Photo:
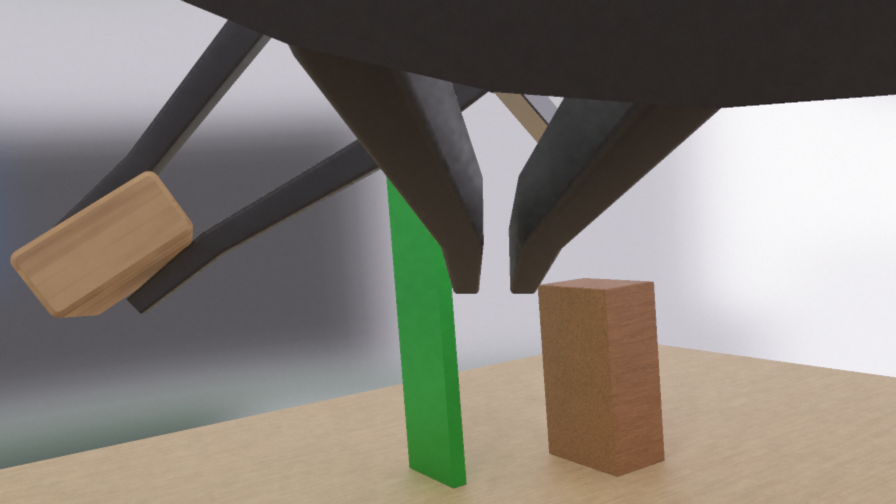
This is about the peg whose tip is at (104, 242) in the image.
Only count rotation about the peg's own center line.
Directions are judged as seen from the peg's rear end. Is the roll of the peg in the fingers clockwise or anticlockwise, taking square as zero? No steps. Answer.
anticlockwise
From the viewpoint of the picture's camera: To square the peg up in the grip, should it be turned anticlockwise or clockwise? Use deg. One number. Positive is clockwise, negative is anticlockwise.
-8
